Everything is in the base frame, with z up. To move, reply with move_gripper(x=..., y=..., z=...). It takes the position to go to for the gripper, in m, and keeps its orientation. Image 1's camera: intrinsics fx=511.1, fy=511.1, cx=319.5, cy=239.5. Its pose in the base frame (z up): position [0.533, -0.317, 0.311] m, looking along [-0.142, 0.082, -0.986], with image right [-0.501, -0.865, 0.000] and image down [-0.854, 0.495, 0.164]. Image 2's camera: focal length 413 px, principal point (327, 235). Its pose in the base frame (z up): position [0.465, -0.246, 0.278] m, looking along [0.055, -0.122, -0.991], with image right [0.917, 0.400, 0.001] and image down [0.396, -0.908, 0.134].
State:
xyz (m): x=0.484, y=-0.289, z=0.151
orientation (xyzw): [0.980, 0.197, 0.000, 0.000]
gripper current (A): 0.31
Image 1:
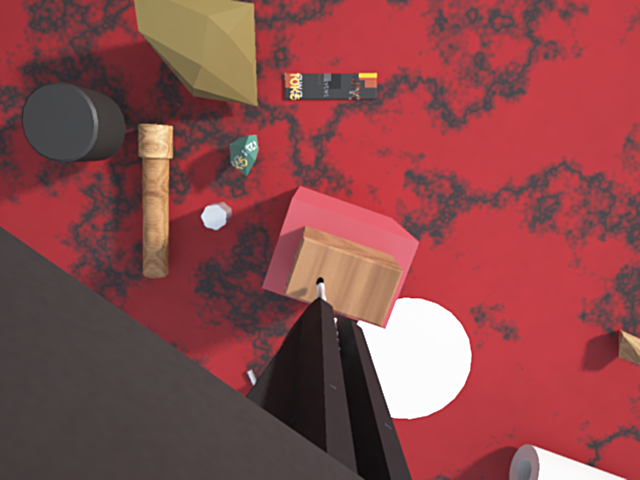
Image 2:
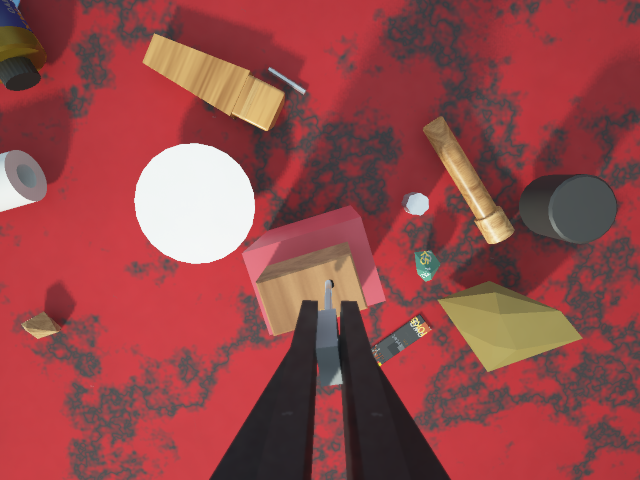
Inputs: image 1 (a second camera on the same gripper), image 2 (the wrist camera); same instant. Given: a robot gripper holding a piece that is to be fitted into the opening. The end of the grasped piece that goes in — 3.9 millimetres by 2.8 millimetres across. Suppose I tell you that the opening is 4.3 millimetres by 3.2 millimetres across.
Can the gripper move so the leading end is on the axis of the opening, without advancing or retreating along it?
move_gripper(x=0.485, y=-0.290, z=0.151)
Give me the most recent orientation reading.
[0.980, 0.197, 0.000, 0.000]
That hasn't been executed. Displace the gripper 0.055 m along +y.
move_gripper(x=0.484, y=-0.234, z=0.151)
